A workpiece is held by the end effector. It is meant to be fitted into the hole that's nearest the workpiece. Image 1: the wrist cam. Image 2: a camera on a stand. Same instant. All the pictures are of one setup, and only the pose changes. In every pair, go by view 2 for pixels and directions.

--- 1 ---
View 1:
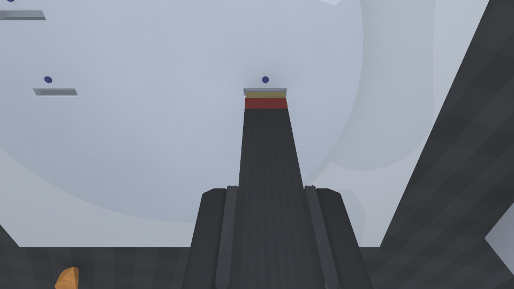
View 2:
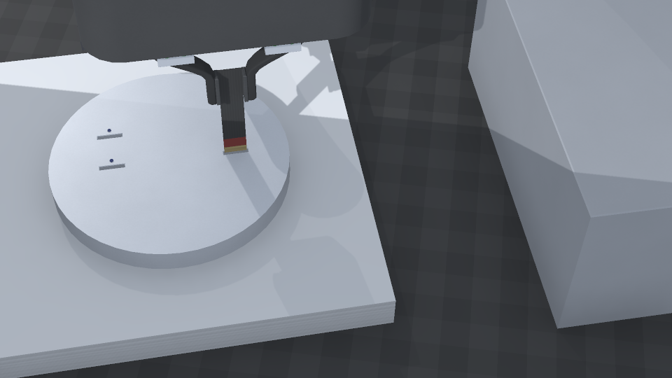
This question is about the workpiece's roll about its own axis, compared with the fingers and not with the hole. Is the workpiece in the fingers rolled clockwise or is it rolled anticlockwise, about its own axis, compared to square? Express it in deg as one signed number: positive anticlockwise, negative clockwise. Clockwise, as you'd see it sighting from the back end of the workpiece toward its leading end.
0
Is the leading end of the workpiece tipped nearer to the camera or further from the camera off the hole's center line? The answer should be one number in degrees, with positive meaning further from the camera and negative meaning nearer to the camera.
0
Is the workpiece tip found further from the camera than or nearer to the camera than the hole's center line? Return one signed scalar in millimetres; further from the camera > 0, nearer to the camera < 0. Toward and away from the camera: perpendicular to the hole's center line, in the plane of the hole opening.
0.0
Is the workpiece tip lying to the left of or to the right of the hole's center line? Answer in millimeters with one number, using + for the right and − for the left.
0.0
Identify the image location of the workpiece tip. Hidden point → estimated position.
[235, 150]

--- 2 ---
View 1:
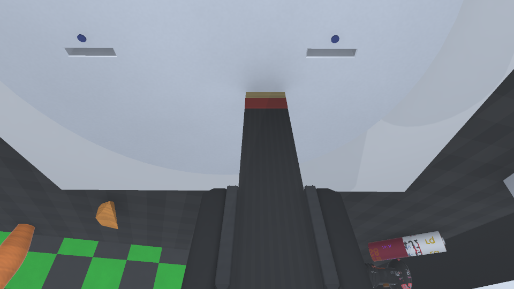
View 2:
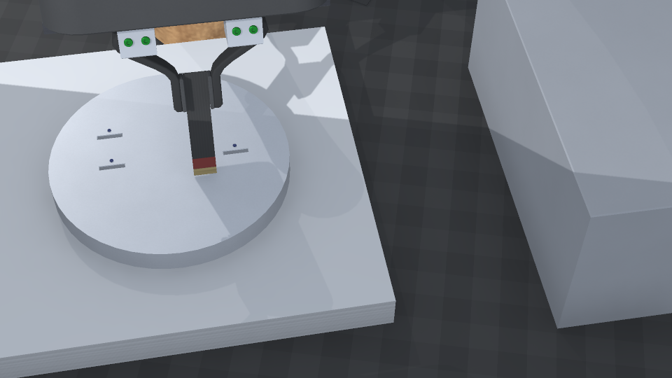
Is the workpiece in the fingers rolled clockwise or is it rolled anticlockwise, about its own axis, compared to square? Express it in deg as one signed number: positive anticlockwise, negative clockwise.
0
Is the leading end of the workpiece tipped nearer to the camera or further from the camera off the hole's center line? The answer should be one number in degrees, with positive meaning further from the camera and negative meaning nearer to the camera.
-16
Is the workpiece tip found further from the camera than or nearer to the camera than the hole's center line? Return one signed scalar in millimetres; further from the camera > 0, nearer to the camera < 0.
-14.3
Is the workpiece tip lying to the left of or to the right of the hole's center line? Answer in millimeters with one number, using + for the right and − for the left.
-16.7
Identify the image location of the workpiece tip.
[205, 173]

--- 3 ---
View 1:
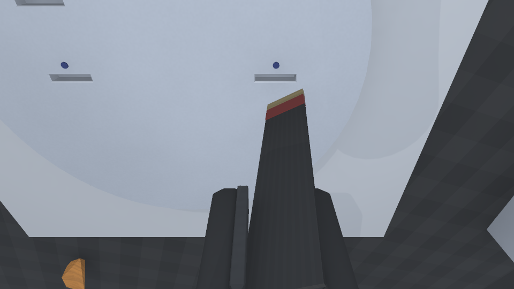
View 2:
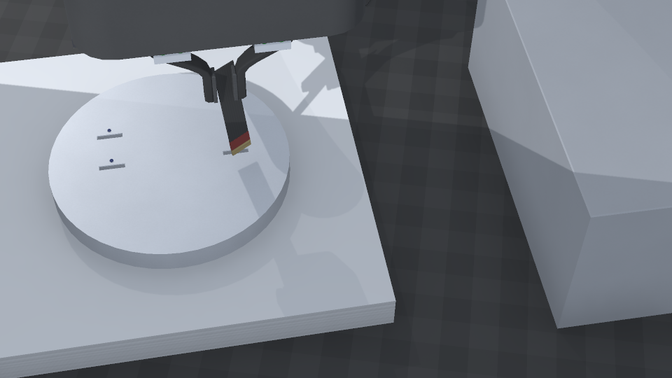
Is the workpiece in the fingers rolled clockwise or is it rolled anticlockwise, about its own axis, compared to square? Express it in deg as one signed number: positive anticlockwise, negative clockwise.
29
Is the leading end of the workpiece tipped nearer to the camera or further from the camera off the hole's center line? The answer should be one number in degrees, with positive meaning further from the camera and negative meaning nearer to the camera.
-2
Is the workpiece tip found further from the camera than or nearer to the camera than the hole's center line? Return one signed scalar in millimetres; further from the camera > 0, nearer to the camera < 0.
-3.9
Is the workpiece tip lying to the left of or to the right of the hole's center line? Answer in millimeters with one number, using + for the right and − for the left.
3.2
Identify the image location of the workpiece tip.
[241, 149]

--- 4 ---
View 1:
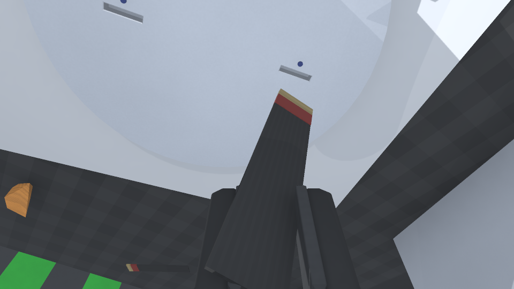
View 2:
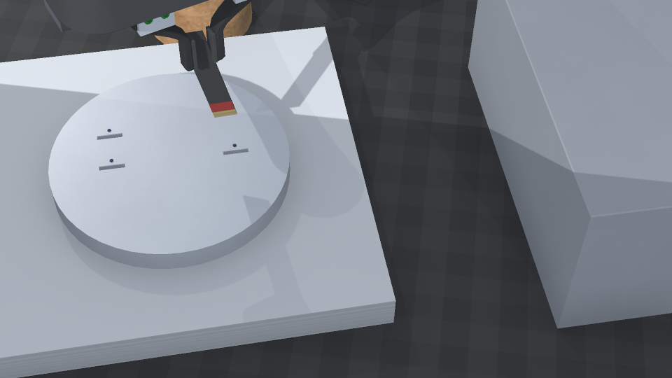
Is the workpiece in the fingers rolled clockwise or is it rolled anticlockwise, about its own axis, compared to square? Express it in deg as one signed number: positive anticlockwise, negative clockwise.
-30
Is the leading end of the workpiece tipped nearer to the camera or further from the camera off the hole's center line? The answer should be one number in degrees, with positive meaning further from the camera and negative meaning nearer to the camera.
0
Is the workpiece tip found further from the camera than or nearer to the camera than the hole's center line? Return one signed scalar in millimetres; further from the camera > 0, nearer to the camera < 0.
1.6
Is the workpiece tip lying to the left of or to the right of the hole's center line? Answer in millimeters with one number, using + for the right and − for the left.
-3.6
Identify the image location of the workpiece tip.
[225, 115]
